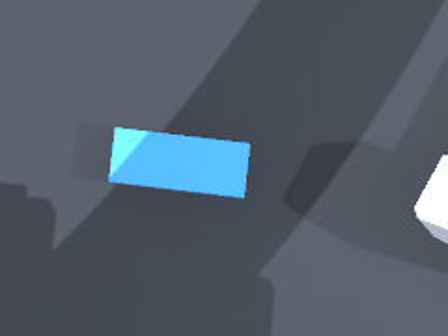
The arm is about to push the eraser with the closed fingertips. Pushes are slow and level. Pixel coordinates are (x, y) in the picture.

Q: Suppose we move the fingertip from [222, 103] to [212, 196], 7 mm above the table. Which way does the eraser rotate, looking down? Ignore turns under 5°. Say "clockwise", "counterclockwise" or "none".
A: clockwise

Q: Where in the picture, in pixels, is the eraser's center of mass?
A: [178, 163]
